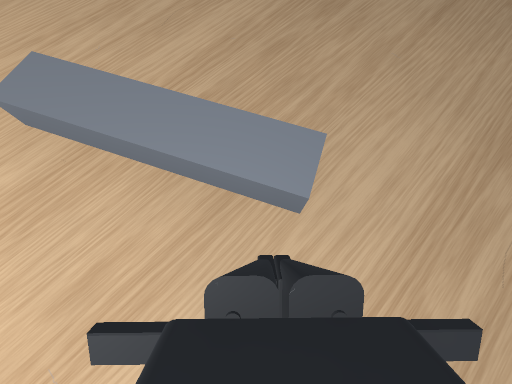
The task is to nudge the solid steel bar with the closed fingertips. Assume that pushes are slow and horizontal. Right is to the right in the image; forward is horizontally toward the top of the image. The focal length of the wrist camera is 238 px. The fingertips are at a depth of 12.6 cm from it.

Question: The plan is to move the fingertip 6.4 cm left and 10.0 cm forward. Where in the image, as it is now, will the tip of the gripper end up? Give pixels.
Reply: [176, 118]

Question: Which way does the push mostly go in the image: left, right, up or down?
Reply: up

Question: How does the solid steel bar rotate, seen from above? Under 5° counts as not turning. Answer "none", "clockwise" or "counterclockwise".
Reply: counterclockwise
